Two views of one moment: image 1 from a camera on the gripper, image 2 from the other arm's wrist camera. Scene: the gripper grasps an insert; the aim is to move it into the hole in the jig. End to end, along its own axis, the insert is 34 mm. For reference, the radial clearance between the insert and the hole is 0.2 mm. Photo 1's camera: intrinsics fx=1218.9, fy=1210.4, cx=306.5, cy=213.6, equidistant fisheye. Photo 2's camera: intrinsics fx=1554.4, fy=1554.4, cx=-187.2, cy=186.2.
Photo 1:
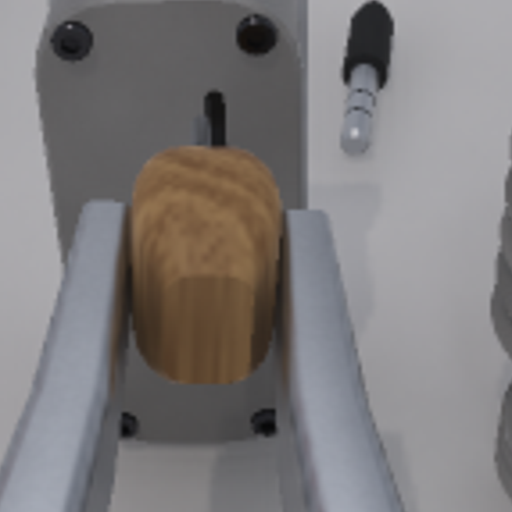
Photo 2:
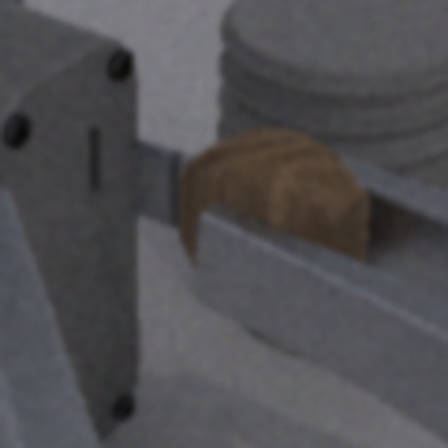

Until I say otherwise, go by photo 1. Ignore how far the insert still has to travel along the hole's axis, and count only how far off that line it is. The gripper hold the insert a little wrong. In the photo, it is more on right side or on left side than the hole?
Left side

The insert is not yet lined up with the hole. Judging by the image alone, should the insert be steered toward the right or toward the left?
Toward the right

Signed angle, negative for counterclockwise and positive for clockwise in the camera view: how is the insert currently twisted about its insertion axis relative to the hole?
4.7°

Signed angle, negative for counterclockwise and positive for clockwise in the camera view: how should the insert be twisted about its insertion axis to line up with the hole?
-4.7°

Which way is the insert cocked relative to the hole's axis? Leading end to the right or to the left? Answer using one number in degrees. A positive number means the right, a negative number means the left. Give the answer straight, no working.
-2.8

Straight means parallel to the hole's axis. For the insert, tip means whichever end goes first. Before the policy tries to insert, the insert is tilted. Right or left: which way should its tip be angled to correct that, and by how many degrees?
Right, 2.8 degrees

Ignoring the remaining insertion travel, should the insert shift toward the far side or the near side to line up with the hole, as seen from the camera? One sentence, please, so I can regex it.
It should shift toward the far side.

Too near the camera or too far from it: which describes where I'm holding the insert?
Too near the camera.

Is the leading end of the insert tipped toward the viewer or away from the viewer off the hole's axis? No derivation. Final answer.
away

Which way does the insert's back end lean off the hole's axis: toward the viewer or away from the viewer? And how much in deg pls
toward, 3.5°
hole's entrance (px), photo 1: (215, 132)
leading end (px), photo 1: (199, 156)
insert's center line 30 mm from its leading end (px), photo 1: (206, 306)
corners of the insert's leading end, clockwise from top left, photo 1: (192, 115), (209, 116), (206, 196), (190, 195)
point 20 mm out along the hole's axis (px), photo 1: (212, 226)
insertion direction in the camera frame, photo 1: [-0.04, -0.59, 0.81]
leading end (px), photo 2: (132, 175)
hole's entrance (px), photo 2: (94, 161)
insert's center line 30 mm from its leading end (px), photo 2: (322, 238)
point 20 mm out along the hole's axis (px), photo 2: (206, 210)
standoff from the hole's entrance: 8.5 mm
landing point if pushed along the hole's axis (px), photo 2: (87, 155)
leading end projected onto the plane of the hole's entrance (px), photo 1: (201, 119)
